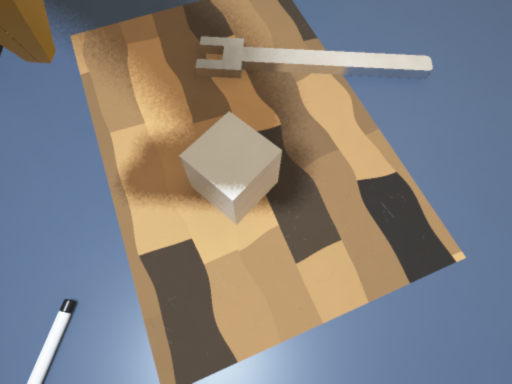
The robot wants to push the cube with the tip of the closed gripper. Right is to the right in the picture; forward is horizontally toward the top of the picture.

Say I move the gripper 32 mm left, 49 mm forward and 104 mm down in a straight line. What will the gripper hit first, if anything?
Nothing
